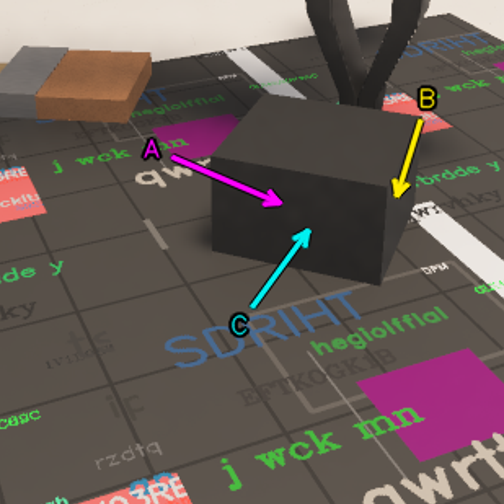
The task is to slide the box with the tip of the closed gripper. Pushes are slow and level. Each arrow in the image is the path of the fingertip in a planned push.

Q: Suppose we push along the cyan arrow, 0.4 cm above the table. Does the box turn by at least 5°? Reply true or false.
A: false
